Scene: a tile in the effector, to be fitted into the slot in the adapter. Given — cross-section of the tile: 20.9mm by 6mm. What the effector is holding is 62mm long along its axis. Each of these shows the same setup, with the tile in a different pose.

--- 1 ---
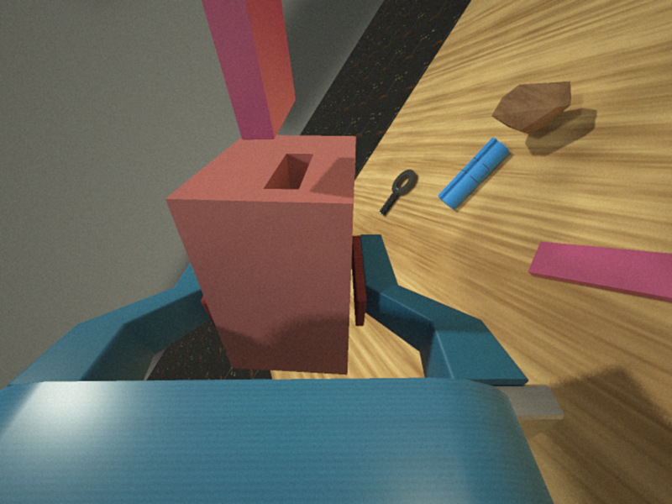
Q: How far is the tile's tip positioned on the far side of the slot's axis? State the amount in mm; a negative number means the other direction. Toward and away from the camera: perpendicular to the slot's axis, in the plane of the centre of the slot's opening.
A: 1

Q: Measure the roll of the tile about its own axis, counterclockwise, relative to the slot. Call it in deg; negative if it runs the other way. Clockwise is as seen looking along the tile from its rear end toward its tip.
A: -1

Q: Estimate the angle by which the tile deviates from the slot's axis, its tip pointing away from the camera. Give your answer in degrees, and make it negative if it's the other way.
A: 8
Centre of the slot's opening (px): (291, 169)
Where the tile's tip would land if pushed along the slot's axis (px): (278, 168)
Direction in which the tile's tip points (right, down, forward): [0.05, 0.71, 0.71]

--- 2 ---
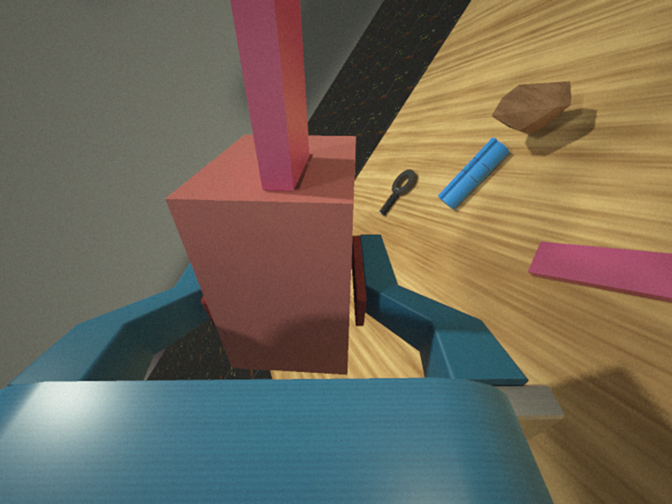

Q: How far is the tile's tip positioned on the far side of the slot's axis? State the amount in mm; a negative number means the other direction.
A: -2

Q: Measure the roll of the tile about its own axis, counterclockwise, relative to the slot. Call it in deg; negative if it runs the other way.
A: 0

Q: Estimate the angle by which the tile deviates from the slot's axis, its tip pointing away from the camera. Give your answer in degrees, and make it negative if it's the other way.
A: 0
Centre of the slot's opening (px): (291, 169)
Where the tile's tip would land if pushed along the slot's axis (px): (289, 172)
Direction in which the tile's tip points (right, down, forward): [0.01, 0.81, 0.59]
